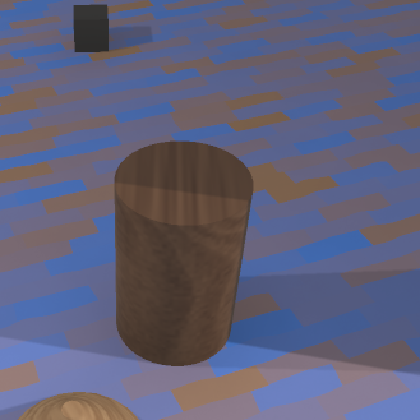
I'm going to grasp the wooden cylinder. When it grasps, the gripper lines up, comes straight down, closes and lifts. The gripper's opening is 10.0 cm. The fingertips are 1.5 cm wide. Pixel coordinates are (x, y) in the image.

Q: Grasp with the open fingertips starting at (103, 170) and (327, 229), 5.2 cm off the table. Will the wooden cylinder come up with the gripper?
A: No
